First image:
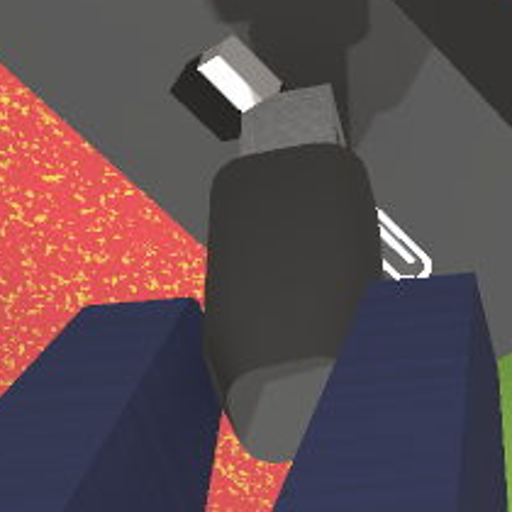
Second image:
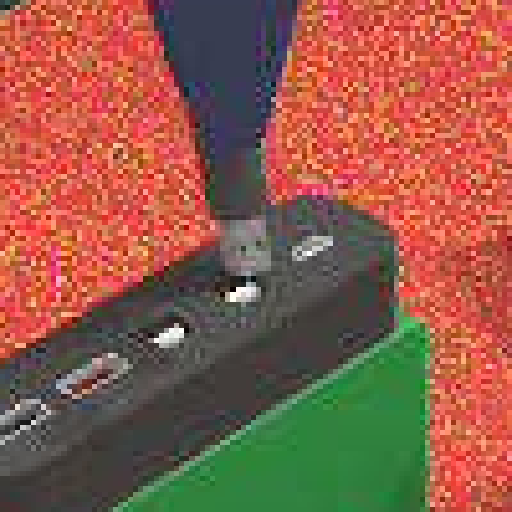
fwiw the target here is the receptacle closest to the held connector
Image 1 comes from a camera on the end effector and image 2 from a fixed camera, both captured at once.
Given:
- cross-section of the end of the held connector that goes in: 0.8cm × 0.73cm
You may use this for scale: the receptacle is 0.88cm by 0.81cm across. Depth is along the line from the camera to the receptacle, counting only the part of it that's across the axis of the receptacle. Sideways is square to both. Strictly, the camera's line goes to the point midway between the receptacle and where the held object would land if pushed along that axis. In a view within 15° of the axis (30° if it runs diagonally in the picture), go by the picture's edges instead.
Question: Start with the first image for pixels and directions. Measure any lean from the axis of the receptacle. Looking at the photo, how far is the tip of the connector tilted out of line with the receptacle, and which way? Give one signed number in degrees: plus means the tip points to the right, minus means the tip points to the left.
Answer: -7°
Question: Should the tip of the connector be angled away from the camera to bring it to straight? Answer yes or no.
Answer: no
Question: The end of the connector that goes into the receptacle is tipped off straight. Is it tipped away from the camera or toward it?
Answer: away
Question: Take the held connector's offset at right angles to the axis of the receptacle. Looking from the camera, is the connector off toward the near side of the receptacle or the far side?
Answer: Far side
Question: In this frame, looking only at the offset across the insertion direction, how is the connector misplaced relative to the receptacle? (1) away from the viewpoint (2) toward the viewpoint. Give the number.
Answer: 1
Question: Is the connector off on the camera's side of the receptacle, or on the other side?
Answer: the other side
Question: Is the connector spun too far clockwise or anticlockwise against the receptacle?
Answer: clockwise
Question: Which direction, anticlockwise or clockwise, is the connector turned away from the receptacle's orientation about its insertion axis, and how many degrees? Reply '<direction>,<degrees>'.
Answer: clockwise,28
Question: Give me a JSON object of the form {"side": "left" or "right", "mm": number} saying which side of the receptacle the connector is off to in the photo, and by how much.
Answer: {"side": "right", "mm": 5.5}
